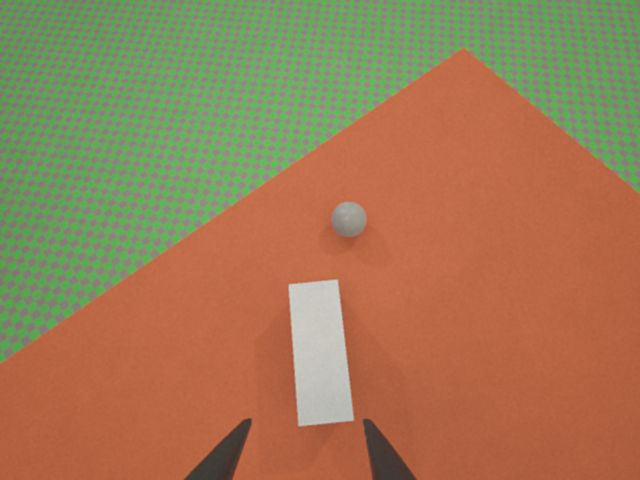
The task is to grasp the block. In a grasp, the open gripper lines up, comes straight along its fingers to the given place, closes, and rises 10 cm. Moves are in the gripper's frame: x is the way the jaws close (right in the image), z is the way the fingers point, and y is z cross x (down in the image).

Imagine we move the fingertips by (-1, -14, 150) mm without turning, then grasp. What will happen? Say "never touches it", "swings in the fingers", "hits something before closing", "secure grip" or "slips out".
secure grip

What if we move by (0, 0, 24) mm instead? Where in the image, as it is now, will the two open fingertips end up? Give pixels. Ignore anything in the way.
(262, 393) and (357, 393)

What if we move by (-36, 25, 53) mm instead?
(214, 409) and (293, 409)

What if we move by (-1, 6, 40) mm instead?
(267, 389) and (353, 389)

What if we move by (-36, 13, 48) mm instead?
(211, 394) and (293, 394)
